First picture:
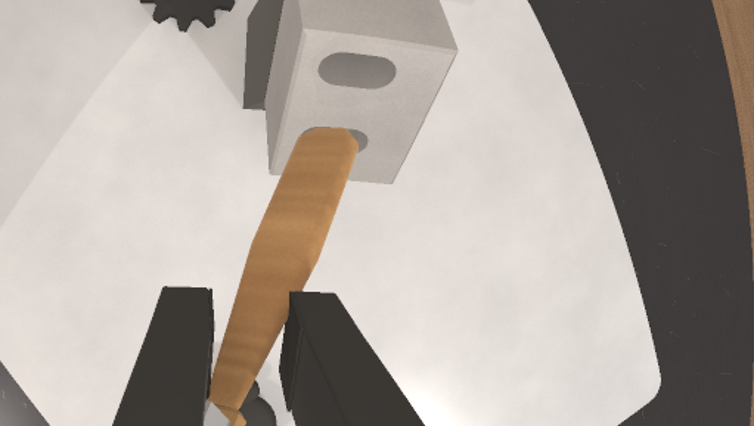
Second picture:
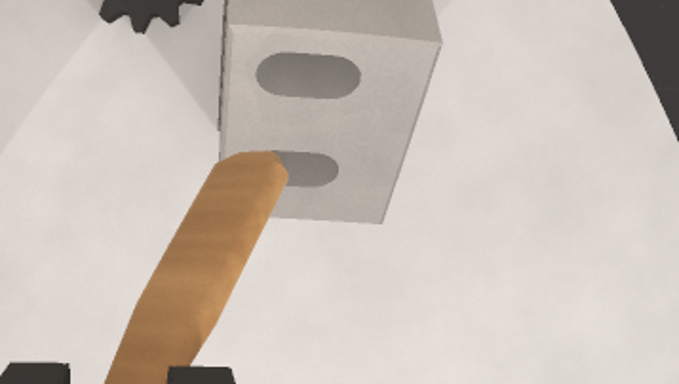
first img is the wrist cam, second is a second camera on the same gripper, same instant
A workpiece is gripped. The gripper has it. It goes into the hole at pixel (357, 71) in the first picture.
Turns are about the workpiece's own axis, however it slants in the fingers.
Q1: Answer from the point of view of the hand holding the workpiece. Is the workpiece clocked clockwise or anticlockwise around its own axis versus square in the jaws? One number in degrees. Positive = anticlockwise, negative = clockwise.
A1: 30
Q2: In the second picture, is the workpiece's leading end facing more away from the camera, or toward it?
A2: Away
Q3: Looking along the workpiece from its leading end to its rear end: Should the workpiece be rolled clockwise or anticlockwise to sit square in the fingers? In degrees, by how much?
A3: Anticlockwise, 30°
